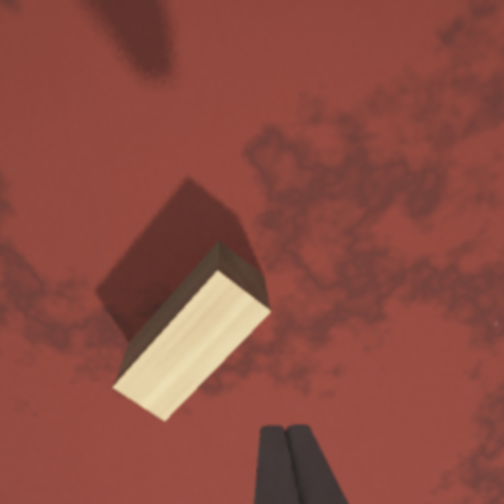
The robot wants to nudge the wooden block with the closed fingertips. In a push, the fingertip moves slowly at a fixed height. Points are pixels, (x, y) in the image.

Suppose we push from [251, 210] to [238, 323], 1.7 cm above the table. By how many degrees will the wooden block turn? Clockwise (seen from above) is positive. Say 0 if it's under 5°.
28

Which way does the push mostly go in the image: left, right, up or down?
down
